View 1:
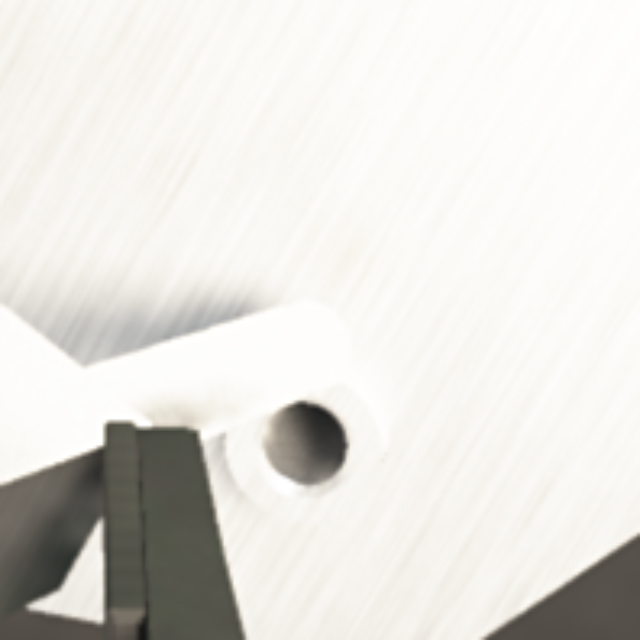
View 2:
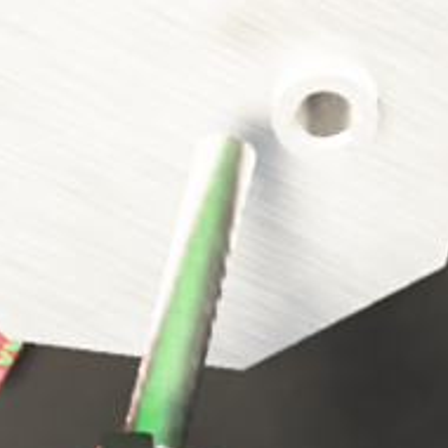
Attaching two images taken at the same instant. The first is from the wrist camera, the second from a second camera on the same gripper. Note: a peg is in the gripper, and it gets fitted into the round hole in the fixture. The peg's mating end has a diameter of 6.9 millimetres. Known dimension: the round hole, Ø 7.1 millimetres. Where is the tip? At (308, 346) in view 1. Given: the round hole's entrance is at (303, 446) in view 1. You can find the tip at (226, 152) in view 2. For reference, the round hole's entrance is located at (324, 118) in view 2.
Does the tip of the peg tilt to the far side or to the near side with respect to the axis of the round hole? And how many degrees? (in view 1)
Far side, 1°

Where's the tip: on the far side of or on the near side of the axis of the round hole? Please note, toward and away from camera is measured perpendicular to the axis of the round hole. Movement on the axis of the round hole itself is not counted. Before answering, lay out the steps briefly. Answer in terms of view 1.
View 1: tip at (308, 346), round hole at (303, 446)
View 2: tip at (226, 152), round hole at (324, 118)
Let g be the gap along the axis, d the offset away from view 1's camera, and s the offset to the right in view 1
s ≈ -2.5 mm
In view 1 it looks -7.2 mm out along the axis: 0.35 g + 0.94 d + 0.02 s = -7.2
In view 2 it looks 4.4 mm out along the axis: 0.59 g + 0.27 d - 0.76 s = 4.4
Solving: g = 9.3 mm, d = -11.1 mm
Final answer: Near side

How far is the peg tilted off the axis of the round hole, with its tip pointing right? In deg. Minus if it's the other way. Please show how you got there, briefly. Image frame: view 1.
Tip at (308, 346)
30 mm back along its center line: (128, 411)
If it were straight, that would be at (251, 484)
The difference has a component of 142.0 px left
At about 15.66 px/mm, that's 142.0 / 15.66 = 9.1 mm
Its tail end leans asin(9.1 / 30) = 18° that way, so its tip points right
Final answer: +18
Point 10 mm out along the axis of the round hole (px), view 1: (287, 490)
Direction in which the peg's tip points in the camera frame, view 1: [0.47, 0.04, 0.88]
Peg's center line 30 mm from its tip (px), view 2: (172, 369)
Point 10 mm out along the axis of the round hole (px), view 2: (321, 170)
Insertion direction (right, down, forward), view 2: [0.12, -0.76, 0.64]
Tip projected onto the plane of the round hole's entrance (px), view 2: (232, 105)
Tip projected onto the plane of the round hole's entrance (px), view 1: (322, 312)

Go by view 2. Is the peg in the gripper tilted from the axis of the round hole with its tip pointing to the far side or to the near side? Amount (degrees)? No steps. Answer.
Near side, 17°

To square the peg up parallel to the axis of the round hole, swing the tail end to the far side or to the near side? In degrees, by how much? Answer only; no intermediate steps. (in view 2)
Near side, 17°
